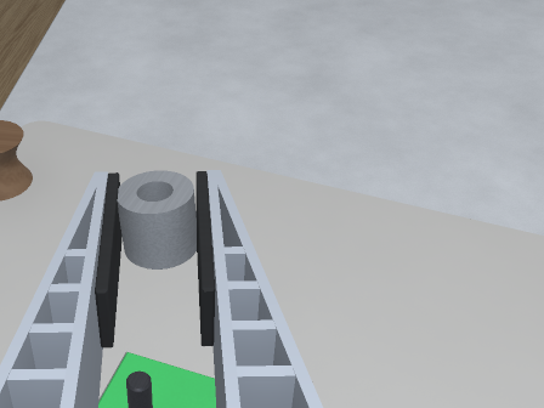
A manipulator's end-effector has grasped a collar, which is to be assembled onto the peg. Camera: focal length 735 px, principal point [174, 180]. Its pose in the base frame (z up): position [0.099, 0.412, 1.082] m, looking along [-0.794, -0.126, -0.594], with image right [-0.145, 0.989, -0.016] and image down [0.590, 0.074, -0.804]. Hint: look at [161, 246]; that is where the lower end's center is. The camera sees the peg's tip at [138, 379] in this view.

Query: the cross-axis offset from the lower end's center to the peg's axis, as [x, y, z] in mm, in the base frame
[3.5, -6.5, 0.0]
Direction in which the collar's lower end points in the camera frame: [0.08, 0.84, 0.54]
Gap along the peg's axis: 43 mm
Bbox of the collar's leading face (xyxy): [124, 224, 198, 270]
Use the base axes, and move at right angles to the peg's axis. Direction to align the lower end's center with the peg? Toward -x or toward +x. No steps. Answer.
+x
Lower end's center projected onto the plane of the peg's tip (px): [165, 371]
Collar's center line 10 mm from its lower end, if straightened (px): [160, 211]
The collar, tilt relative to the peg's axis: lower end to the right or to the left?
Right
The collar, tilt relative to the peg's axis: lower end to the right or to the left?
Right
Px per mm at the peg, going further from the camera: 3.2
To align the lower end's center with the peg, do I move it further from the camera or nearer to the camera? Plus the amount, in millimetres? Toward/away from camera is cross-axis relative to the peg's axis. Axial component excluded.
Nearer, 2 mm
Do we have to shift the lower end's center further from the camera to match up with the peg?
No
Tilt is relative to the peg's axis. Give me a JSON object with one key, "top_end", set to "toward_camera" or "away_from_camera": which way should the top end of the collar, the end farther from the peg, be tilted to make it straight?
{"top_end": "toward_camera"}
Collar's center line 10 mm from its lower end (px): [157, 210]
